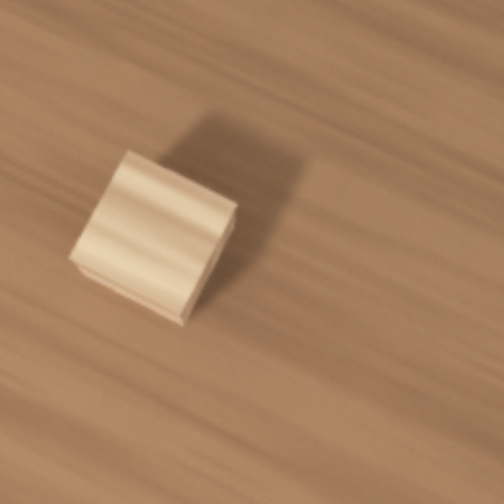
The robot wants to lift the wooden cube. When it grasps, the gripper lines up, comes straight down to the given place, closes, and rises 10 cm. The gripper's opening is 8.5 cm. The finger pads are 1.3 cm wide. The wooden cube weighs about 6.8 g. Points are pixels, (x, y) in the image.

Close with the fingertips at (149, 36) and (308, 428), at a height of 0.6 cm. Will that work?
No
